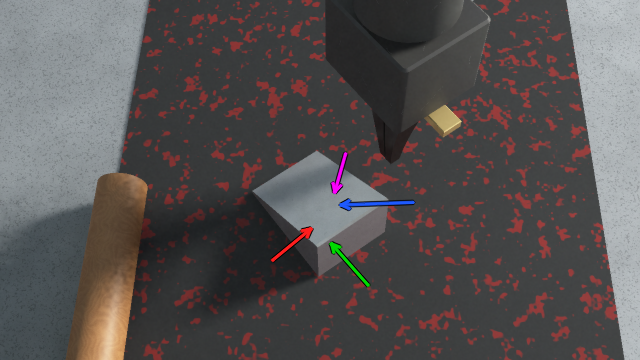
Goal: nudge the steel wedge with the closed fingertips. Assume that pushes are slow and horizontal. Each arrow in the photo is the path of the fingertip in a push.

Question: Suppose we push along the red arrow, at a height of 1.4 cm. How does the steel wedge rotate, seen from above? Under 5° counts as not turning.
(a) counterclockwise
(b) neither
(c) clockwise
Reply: b

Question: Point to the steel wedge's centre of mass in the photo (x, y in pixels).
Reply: (327, 213)
